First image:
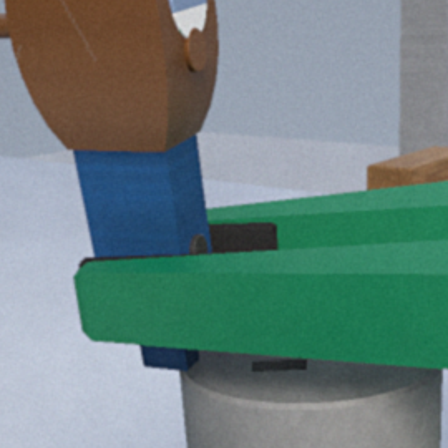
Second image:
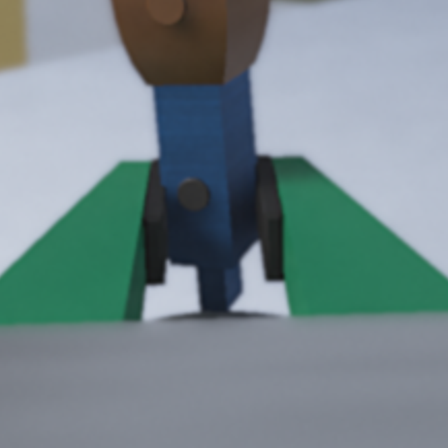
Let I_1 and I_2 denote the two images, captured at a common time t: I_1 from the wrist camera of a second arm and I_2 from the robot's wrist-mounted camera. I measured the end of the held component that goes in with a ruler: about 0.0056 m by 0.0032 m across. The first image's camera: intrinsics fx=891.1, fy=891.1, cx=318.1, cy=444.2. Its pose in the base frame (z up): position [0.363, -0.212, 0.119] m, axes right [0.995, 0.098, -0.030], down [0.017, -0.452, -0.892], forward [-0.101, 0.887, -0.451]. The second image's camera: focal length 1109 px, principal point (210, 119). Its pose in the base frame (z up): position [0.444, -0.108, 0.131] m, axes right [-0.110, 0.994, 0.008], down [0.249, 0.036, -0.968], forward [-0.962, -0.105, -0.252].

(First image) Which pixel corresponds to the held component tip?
(171, 363)

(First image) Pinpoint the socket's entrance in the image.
(279, 364)

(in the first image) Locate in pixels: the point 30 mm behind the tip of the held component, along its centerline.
(126, 84)

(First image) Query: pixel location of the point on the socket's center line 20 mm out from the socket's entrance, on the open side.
(270, 183)

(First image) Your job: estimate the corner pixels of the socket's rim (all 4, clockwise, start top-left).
(252, 360), (306, 358), (307, 369), (251, 371)

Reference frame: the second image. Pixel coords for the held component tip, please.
(222, 302)

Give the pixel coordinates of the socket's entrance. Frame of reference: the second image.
(217, 357)

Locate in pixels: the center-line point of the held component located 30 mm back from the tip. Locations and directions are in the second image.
(198, 24)

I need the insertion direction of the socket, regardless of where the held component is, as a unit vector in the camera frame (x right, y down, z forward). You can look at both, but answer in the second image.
[-0.05, 0.97, 0.25]

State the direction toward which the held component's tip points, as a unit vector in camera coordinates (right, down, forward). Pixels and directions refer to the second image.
[0.08, 0.97, 0.22]

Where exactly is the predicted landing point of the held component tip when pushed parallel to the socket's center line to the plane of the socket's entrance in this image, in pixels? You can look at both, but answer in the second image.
(221, 305)

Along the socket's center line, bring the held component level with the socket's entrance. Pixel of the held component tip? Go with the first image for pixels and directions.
(172, 366)

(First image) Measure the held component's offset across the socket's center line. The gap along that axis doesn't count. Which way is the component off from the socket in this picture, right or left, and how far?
Left, 12.1 mm

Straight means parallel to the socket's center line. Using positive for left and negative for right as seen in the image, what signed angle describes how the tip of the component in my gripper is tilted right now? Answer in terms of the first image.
-3°

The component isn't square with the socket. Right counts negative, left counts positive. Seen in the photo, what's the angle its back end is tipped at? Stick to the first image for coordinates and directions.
3°

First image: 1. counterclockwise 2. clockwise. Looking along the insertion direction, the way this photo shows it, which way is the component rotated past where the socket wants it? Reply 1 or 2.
2

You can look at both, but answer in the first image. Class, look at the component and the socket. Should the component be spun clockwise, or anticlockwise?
anticlockwise

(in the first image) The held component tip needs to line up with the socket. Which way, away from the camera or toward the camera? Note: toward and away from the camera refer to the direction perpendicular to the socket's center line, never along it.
Toward

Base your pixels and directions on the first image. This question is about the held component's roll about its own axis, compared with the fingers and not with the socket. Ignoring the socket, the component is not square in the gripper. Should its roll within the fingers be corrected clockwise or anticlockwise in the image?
Anticlockwise

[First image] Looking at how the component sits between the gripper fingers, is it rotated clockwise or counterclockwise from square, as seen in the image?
Clockwise

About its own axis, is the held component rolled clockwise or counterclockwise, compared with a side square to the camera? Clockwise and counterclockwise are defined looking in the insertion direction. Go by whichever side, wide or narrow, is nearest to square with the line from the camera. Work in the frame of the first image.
Clockwise

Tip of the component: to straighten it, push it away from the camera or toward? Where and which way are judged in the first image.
Toward
